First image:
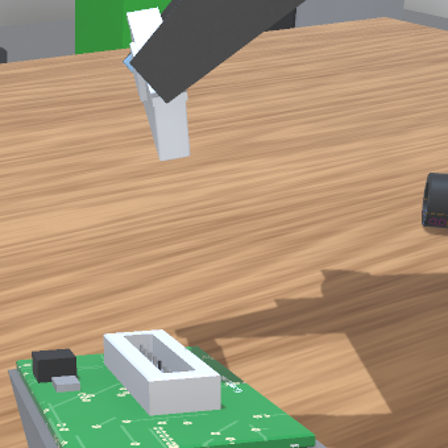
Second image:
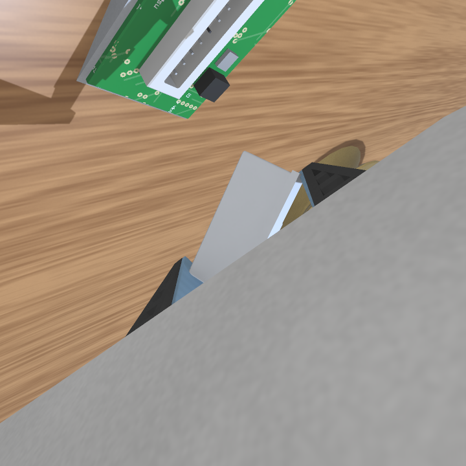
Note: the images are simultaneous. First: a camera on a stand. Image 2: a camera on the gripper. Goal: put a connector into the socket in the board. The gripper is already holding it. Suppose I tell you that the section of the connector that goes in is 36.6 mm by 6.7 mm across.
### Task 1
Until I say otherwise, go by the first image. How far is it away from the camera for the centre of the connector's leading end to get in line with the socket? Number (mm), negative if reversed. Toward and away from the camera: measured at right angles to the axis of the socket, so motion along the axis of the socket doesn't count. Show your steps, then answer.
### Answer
The first image: leading end at [161, 115], socket at [157, 351]
The second image: leading end at [219, 214], socket at [207, 41]
Let g be the gap along the axis, d the offset away from the first image's camera, and s the offset to the right in the first image
s ≈ 2.1 mm
In the first image it looks 53.3 mm out along the axis: 0.97 g + 0.23 d = 53.3
In the second image it looks -21.6 mm across the axis (right is positive): -1.0 d - 0.07 s = -21.6
Solving: g = 49.9 mm, d = 21.5 mm
Answer: -21.5

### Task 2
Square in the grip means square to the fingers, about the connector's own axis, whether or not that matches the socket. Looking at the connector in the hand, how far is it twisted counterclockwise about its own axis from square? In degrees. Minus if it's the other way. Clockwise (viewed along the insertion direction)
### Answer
+2

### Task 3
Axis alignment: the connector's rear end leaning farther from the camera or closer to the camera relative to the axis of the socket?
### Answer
Closer

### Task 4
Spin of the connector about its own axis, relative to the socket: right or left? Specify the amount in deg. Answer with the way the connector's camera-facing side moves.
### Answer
7 degrees left

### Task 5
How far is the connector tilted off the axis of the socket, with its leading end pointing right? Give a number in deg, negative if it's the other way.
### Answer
+4

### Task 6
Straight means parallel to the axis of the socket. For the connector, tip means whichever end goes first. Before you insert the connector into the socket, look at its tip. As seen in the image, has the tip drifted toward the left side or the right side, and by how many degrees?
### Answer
The right side, 4 degrees
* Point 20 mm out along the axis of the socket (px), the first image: [155, 260]
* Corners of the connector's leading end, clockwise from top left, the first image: [135, 77], [163, 72], [190, 156], [159, 162]
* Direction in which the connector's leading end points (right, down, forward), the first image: [0.13, 0.70, 0.70]
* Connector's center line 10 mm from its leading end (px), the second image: [249, 231]
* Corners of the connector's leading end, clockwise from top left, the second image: [243, 149], [252, 153], [198, 269], [187, 273]
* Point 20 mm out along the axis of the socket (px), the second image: [237, 89]
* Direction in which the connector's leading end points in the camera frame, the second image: [-0.82, -0.47, 0.32]
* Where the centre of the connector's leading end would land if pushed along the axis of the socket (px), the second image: [150, 82]
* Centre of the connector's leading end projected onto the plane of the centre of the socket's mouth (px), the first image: [165, 330]
